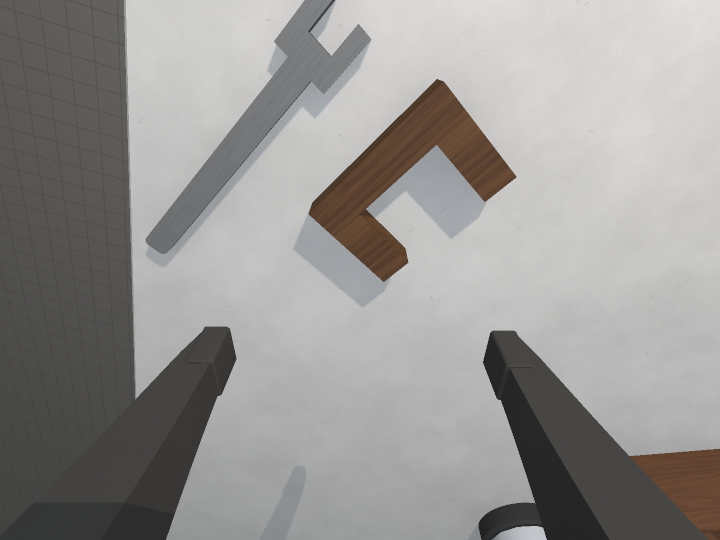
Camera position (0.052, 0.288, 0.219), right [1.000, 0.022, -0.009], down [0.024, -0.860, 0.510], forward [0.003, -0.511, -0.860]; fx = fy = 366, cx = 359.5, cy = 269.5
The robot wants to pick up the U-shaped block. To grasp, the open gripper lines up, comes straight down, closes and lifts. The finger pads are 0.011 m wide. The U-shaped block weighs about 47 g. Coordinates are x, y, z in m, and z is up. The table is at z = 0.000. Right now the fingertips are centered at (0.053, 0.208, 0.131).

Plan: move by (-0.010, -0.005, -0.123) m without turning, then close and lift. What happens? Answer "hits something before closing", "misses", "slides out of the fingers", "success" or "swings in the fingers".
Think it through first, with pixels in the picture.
Open fingertips: (279, 212) and (409, 213)
Their height above the table: 0.008 m
Way in: clear.
The fingers overlap it by 0.012 m from their tips.
Width at the pads: 0.038 m
Once gripped, the pads press on it about 20° from head-on.
Weight: about 47 g
Center of mass: (400, 182), 0.038 m horizontally from the middle of where it's gripped
The pads can hold that.
Answer: success
